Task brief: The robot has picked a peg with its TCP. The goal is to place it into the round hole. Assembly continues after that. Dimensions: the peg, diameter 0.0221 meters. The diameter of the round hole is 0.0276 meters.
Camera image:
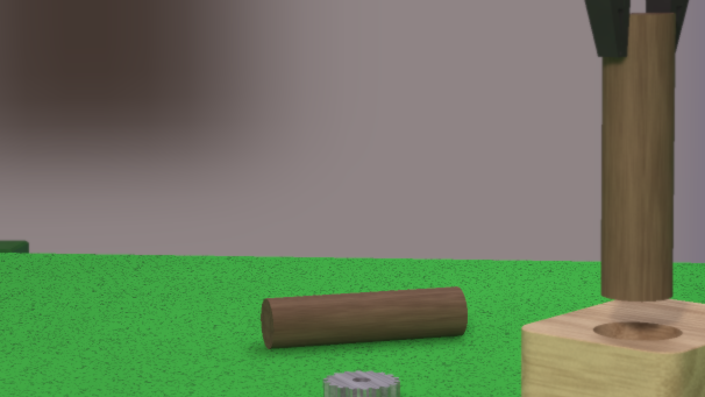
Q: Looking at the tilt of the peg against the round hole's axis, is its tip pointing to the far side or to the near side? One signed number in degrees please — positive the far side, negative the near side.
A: 0
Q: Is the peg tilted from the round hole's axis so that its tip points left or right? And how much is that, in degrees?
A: 0 degrees
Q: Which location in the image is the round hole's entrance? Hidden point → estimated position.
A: (637, 331)
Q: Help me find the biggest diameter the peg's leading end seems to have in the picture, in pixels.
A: 71
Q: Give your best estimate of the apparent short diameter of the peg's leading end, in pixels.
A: 13
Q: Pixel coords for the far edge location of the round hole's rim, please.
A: (637, 322)
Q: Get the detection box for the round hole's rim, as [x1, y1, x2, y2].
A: [593, 321, 682, 340]
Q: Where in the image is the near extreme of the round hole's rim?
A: (637, 340)
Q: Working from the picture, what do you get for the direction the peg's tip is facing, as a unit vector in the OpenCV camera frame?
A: [0.02, 0.99, 0.11]
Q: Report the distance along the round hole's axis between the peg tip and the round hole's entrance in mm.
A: 11.8 mm
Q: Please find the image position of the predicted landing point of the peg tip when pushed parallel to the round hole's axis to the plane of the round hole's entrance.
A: (636, 331)
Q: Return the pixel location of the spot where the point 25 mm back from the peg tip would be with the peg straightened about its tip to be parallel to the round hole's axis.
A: (637, 216)
